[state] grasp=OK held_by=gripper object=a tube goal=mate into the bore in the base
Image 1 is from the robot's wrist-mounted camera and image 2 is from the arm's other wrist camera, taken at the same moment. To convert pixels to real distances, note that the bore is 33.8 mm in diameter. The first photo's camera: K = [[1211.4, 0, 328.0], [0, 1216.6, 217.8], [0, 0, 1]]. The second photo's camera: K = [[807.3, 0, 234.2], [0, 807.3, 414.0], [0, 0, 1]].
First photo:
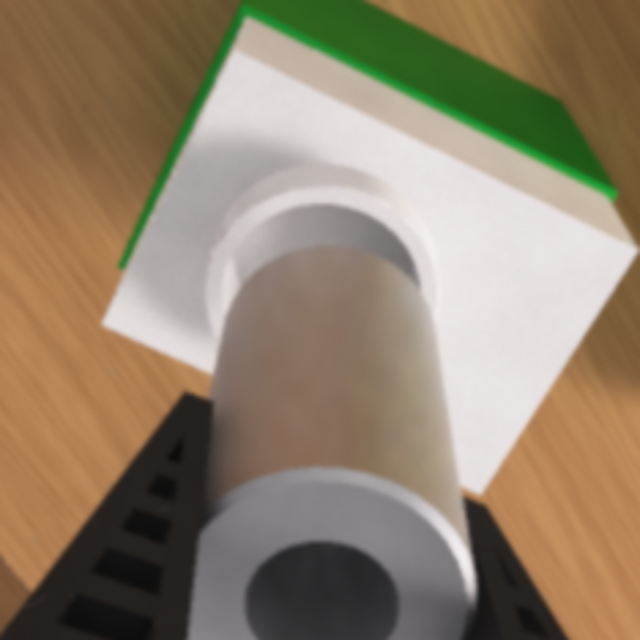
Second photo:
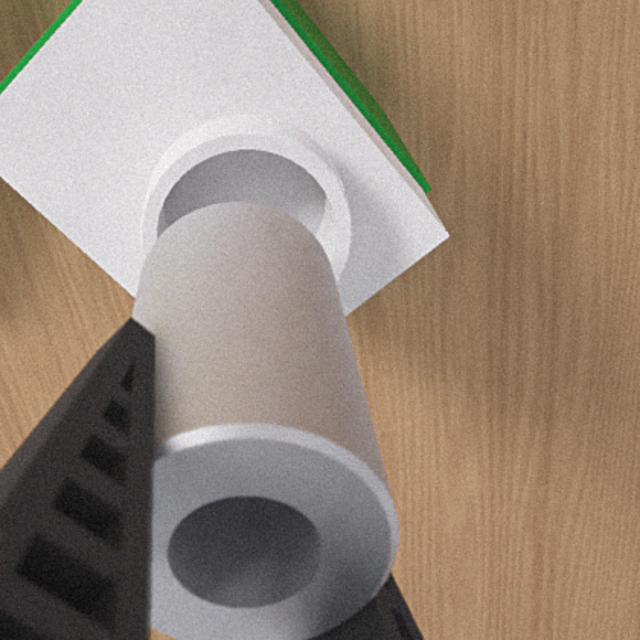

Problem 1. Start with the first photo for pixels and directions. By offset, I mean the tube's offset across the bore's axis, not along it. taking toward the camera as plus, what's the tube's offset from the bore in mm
+1.9 mm

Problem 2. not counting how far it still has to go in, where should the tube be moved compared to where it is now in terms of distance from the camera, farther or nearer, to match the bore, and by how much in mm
farther, 1.9 mm

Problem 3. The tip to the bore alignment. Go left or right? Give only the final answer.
Left

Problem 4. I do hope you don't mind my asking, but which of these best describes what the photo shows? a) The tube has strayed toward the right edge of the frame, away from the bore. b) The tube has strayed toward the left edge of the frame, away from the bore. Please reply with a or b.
a

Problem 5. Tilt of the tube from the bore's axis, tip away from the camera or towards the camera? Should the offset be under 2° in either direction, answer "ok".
ok

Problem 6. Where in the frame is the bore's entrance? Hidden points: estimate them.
(321, 297)

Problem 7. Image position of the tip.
(329, 345)

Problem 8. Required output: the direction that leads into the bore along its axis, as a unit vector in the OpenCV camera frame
[0.01, -0.36, 0.93]

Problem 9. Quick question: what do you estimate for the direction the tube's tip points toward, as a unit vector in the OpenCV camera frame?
[0.01, -0.36, 0.93]

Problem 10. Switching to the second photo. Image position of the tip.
(237, 297)

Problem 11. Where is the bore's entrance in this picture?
(246, 239)

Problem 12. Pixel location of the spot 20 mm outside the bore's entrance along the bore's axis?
(249, 286)

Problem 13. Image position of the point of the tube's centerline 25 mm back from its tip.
(239, 377)

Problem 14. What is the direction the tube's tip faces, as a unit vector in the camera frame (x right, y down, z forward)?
[-0.01, -0.57, 0.82]

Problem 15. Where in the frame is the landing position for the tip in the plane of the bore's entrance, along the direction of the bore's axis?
(235, 245)

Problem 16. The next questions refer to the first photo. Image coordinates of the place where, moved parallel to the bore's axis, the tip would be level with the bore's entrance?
(331, 287)
